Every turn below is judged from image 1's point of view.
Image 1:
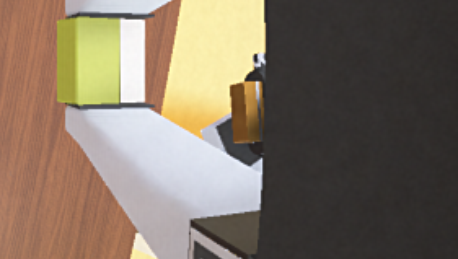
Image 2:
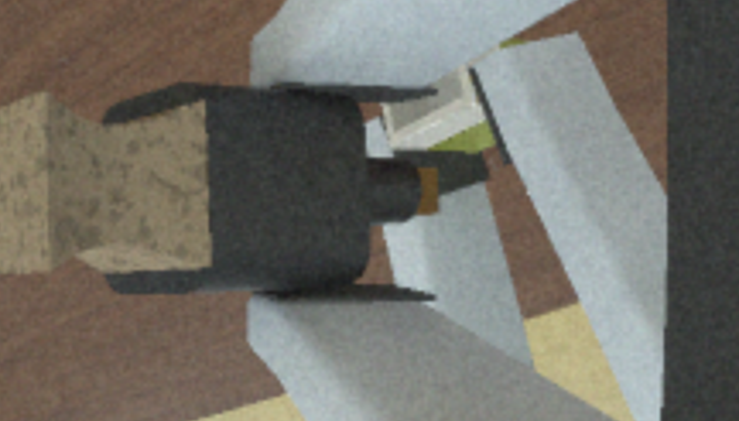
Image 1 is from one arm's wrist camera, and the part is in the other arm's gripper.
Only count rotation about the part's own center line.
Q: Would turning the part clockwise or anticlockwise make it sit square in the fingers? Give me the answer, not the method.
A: anticlockwise
